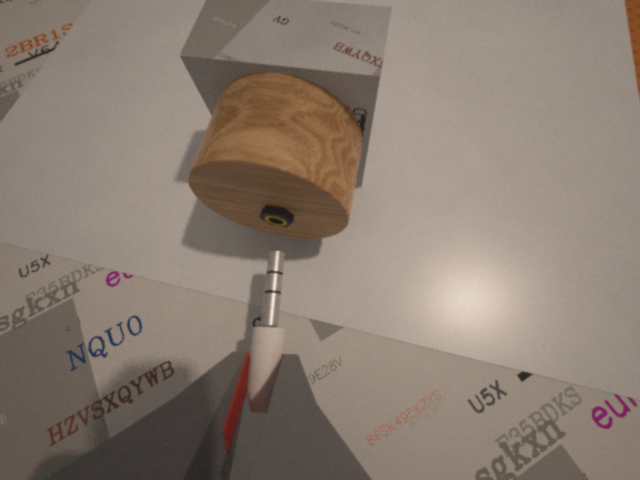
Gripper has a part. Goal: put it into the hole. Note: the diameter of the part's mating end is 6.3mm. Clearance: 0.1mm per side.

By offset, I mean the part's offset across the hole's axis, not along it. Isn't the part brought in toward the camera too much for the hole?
No

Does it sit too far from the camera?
Yes.

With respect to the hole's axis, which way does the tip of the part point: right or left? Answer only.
Left
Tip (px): x=276, y=250
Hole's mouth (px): x=275, y=221
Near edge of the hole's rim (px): x=276, y=218
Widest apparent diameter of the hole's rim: 17 px
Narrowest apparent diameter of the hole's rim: 6 px
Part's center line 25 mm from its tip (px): x=270, y=314
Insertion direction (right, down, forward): [0.19, -0.93, 0.33]
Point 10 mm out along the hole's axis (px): x=269, y=244
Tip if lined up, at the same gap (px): x=269, y=245
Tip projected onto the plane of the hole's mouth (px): x=282, y=227
